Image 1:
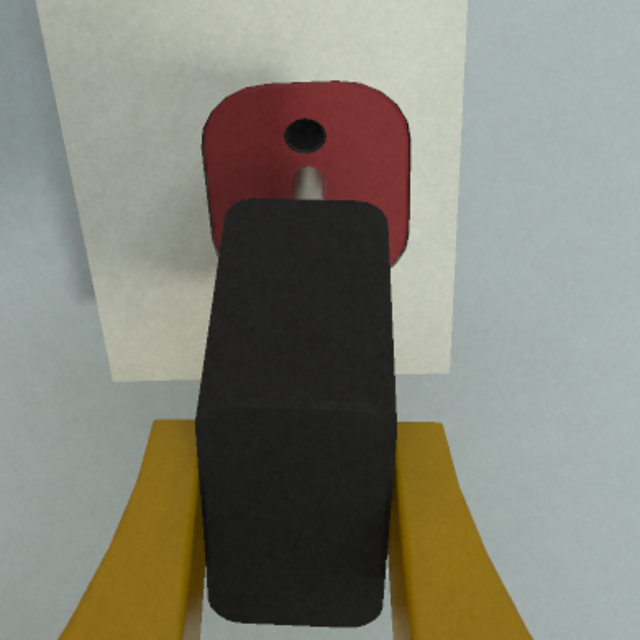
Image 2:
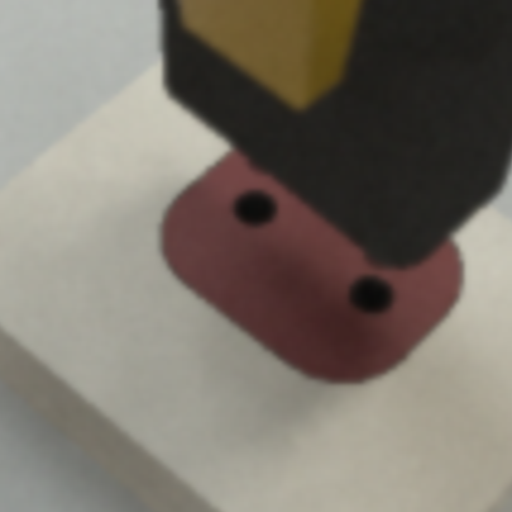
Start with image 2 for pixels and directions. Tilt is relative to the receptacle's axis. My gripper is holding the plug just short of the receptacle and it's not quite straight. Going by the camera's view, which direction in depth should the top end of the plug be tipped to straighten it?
Away from the camera

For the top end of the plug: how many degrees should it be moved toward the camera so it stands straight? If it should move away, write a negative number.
-2°

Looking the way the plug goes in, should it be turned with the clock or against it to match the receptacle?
Against it

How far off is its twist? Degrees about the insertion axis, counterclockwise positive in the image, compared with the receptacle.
-3
